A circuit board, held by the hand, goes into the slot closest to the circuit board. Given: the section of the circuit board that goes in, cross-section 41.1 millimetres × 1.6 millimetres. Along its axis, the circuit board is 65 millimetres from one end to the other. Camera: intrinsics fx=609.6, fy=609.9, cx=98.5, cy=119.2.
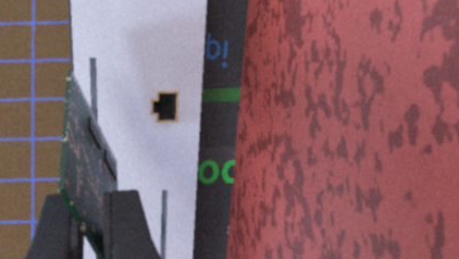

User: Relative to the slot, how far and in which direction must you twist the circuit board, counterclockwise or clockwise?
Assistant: Twist it 21.4° clockwise.

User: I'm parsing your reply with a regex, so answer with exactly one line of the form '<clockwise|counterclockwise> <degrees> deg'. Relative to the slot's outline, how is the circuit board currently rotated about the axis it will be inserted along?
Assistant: counterclockwise 21.4 deg

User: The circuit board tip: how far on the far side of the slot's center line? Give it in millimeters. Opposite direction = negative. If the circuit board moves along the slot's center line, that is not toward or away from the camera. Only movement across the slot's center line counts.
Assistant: -6

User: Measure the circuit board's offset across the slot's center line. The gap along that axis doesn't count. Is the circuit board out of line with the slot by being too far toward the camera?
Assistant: Yes

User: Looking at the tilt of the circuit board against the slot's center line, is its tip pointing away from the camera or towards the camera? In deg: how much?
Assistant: Towards, 5.3 degrees

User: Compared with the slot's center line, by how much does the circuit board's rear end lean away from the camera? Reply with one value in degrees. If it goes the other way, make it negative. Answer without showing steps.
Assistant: +5.3

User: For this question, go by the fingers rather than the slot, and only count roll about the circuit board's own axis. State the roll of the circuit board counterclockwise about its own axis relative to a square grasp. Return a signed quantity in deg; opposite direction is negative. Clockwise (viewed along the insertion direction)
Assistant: +18.9

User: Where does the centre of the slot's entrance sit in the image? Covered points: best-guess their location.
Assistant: [94, 108]

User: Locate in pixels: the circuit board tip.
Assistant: [93, 117]

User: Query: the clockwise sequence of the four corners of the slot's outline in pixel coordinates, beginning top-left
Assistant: [89, 57], [96, 57], [98, 155], [92, 155]

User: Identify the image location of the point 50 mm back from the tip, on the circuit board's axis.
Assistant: [93, 208]

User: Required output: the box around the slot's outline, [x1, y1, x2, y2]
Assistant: [89, 57, 98, 155]

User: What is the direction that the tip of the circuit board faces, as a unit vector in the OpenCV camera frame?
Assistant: [-0.01, -0.52, 0.85]

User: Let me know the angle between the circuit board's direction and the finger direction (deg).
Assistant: 5.3 degrees

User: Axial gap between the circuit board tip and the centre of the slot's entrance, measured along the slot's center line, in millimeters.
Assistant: 21 mm

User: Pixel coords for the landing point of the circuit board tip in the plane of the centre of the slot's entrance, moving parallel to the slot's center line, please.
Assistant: [93, 94]
